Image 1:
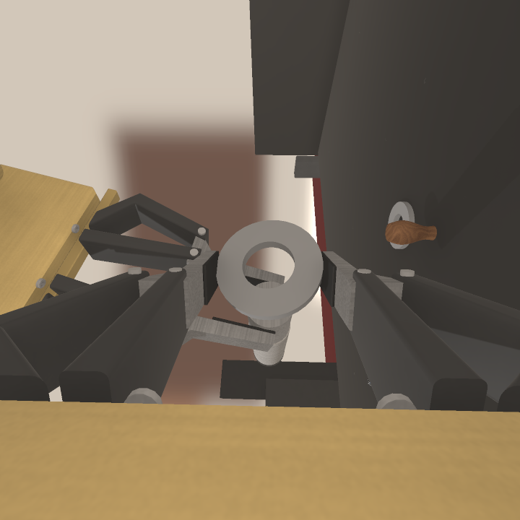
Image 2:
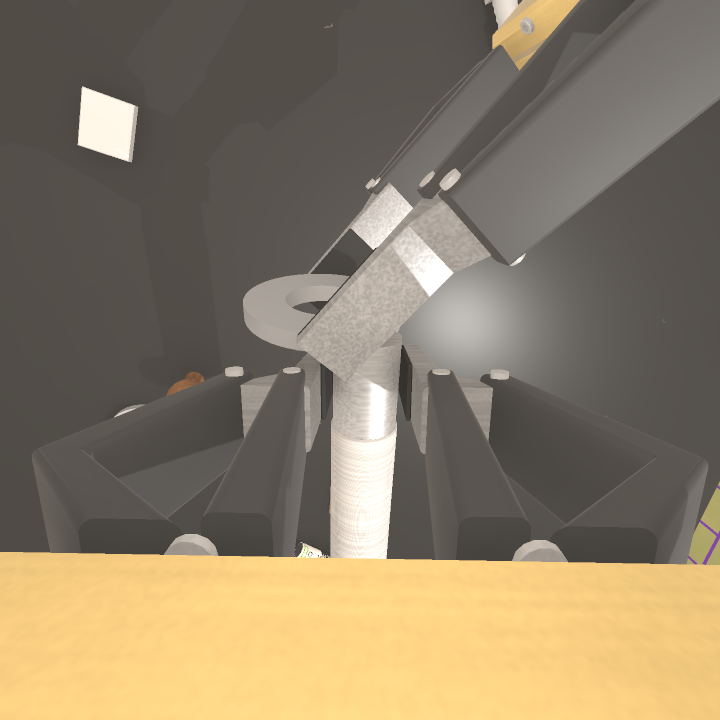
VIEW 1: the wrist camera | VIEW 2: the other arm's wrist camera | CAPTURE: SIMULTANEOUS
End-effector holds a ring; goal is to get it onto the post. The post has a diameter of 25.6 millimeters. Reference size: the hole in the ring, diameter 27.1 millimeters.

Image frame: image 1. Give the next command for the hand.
Tilt the ring's rear end 7° right, pivoting on its leading end. Shift the ring 16.1 mm towards the camera. Then guide it straight on.
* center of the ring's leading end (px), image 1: (269, 269)
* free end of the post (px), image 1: (269, 303)
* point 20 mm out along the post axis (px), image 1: (270, 288)
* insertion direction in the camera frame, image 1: [0.02, 0.48, 0.88]
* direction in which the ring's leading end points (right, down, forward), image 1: [0.15, 0.47, 0.87]
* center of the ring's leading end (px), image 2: (324, 315)
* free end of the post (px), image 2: (367, 335)
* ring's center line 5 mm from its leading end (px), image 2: (324, 302)
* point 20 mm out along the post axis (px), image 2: (370, 282)
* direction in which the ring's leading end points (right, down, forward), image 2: [-0.06, 0.86, 0.50]
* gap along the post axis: 8.1 mm
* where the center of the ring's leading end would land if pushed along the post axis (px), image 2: (324, 336)
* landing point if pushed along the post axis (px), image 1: (269, 275)
